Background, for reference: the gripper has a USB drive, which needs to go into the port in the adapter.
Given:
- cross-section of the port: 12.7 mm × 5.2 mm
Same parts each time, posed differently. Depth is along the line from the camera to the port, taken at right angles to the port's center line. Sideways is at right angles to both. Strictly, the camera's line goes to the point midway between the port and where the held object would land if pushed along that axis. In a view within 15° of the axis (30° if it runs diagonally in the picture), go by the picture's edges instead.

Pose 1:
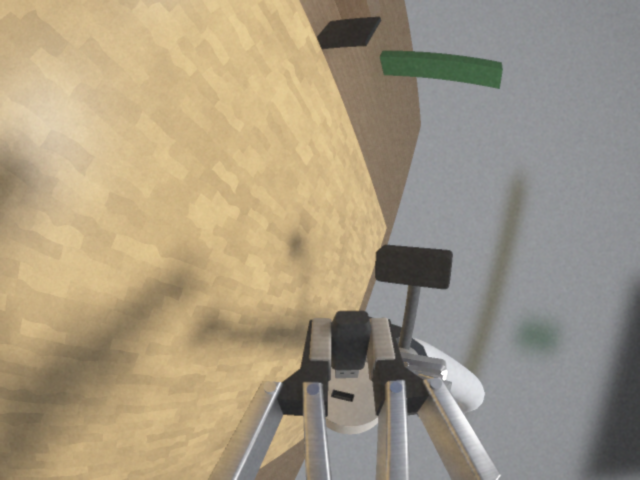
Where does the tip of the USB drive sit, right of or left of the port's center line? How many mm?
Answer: 1 mm right
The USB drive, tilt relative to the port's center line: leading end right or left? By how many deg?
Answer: 0 deg
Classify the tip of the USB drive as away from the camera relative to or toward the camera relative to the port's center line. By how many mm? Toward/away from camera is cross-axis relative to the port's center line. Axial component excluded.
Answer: 6 mm away
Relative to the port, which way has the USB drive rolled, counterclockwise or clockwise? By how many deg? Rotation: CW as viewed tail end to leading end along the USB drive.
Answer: 16 deg counterclockwise

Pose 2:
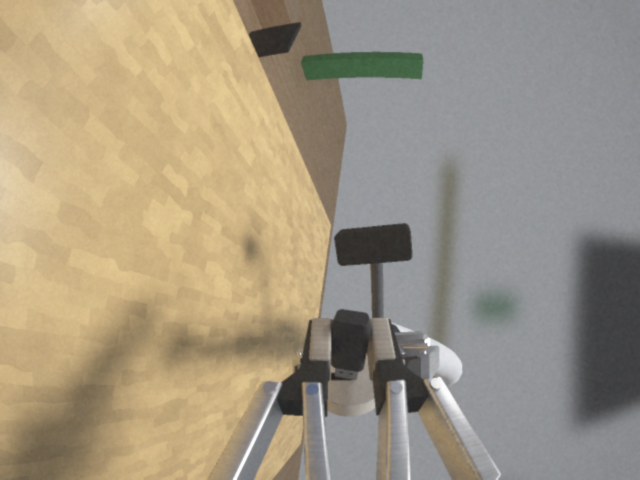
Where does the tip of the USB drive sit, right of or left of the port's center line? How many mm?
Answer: 2 mm right
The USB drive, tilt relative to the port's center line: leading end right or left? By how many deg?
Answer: 2 deg left
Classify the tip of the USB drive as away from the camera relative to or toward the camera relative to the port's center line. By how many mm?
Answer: 0 mm
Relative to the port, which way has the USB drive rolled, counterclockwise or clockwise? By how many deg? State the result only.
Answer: 12 deg clockwise

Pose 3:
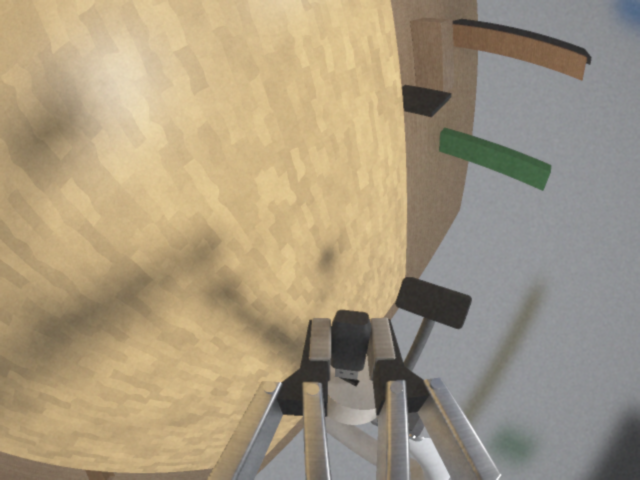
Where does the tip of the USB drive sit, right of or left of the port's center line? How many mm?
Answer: 2 mm left
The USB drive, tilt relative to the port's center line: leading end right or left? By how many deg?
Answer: 9 deg right
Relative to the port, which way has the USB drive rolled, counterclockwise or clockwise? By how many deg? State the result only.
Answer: 19 deg counterclockwise
